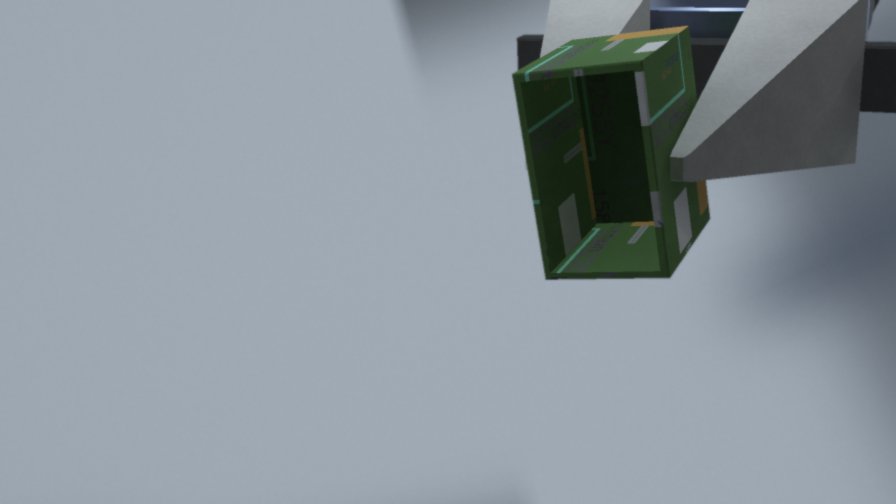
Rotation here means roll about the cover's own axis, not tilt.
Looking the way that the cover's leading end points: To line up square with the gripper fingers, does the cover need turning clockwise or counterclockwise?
counterclockwise
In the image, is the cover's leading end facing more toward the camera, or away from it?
toward
